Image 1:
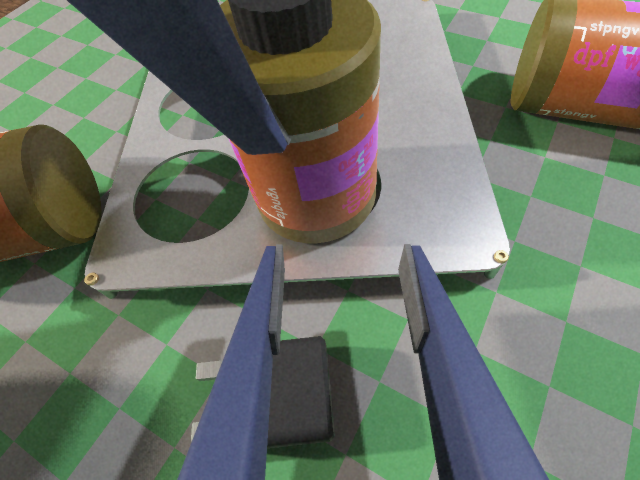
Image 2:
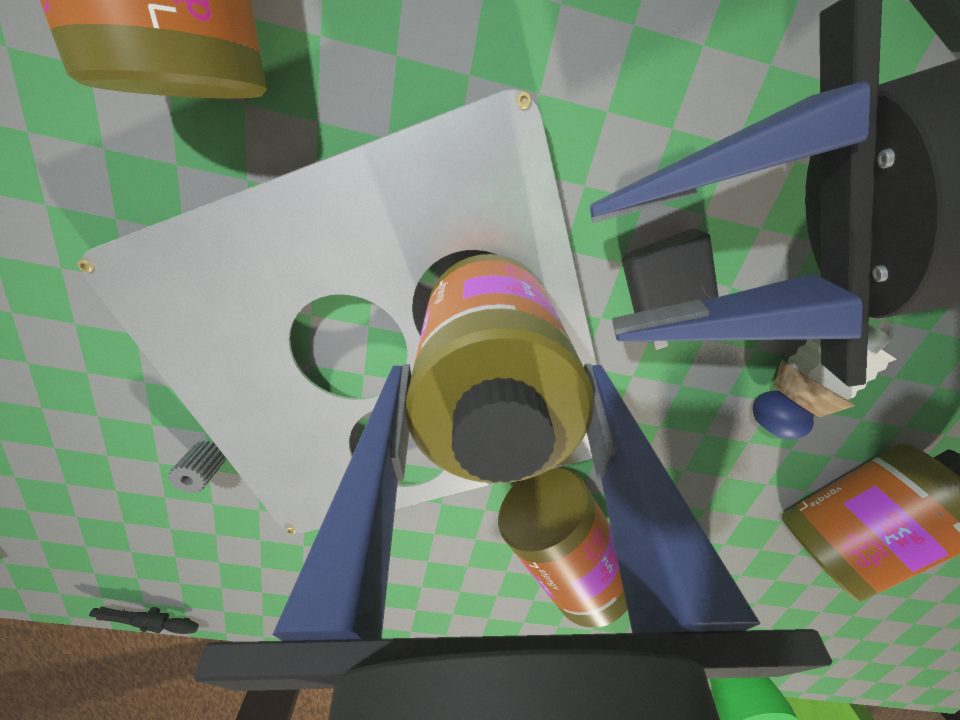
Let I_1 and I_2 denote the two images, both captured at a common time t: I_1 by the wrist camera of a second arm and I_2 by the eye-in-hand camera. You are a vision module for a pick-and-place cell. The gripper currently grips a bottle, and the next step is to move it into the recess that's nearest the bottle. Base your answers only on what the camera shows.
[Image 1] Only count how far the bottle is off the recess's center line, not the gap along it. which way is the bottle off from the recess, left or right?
left

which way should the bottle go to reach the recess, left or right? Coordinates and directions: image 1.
right

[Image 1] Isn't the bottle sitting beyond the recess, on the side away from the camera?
No

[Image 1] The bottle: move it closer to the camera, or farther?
Farther

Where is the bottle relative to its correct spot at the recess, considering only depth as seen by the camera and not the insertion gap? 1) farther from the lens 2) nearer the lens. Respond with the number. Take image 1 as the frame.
2
